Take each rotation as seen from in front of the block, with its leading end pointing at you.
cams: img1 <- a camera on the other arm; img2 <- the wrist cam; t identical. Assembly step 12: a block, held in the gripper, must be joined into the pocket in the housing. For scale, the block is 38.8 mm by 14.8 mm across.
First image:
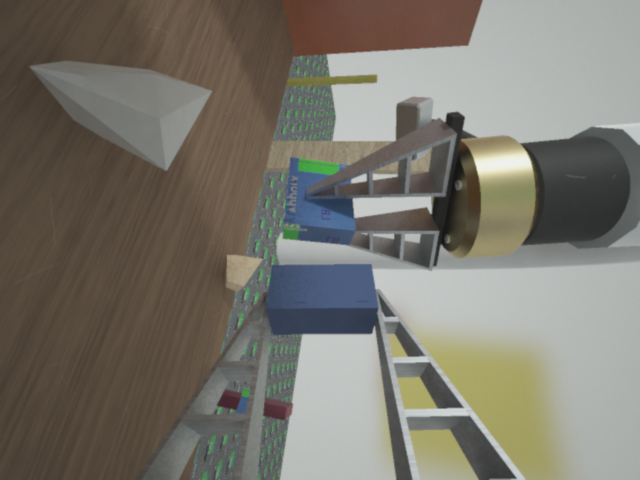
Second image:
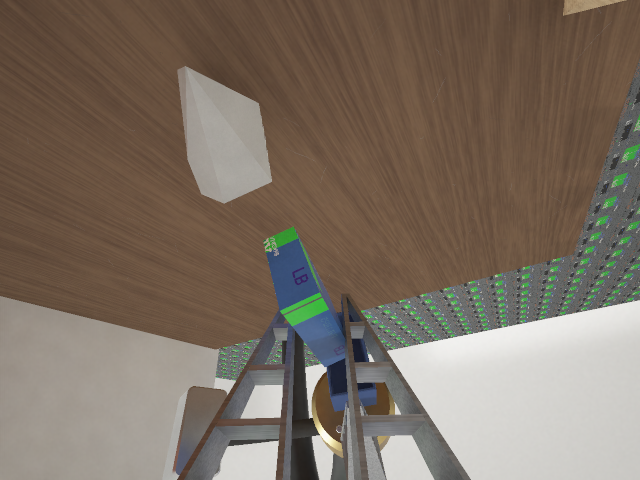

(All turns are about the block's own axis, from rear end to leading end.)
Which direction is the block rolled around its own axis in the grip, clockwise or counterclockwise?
clockwise
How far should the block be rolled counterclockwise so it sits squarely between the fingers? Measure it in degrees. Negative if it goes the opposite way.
16.7
